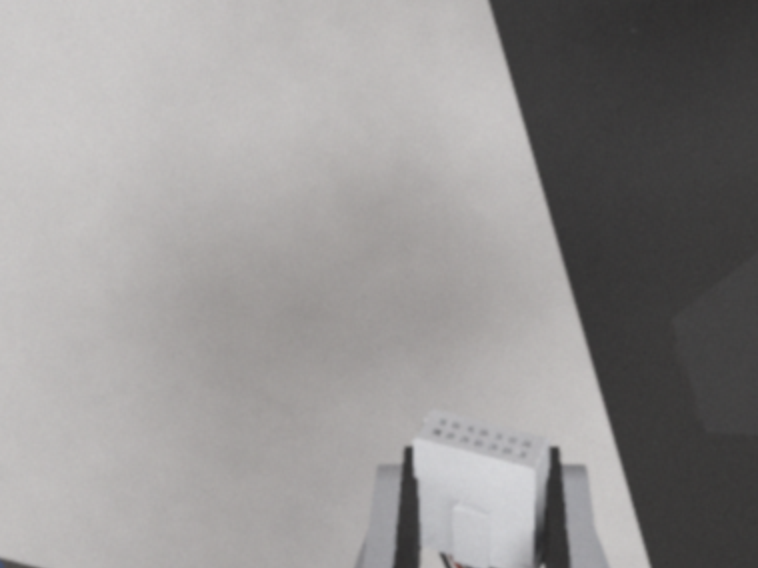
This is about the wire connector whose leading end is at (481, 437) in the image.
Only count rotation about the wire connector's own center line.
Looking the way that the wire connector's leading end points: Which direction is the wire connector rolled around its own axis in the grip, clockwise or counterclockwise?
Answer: counterclockwise

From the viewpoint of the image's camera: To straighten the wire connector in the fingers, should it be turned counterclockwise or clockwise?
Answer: counterclockwise

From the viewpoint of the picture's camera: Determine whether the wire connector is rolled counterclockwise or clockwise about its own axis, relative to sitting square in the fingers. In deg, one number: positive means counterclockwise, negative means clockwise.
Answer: -20

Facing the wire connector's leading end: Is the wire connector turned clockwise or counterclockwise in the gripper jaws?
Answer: clockwise
